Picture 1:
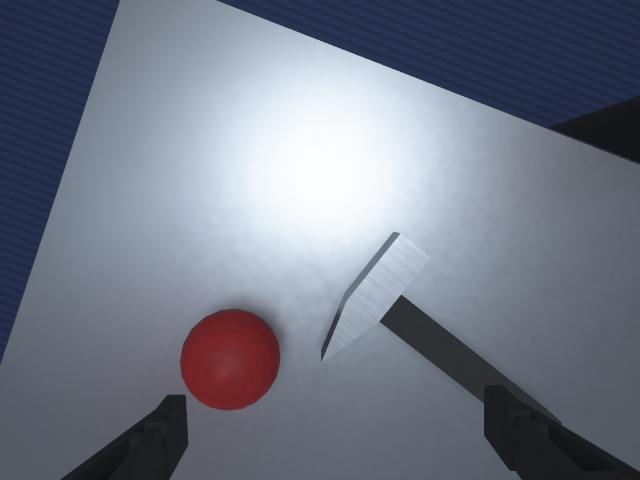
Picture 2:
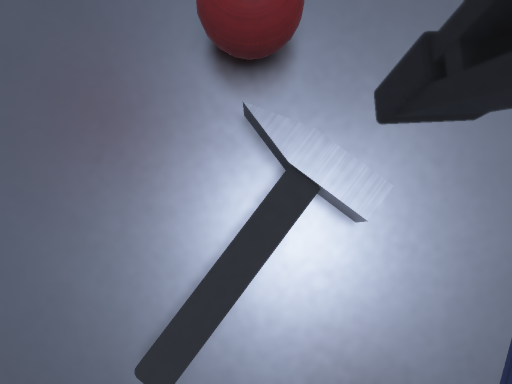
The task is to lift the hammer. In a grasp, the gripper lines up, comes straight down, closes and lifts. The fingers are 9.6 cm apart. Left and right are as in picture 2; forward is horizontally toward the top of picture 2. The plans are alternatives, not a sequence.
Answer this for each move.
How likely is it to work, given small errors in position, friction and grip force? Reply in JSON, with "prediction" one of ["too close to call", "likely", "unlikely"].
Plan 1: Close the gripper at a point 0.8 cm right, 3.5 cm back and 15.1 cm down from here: {"prediction": "likely"}
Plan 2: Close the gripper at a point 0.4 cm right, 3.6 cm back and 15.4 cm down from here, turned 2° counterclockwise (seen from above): {"prediction": "too close to call"}
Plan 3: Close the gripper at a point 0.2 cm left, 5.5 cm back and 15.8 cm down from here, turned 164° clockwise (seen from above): {"prediction": "unlikely"}
